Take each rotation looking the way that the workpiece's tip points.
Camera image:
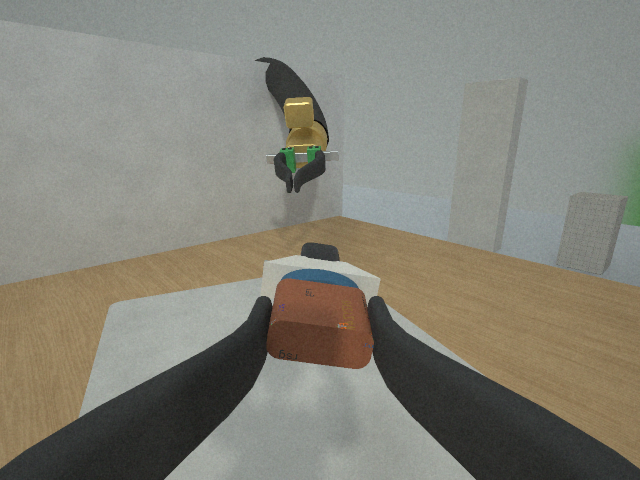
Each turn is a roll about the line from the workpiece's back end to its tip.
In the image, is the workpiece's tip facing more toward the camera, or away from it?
away
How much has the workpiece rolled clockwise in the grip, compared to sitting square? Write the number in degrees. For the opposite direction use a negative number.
9
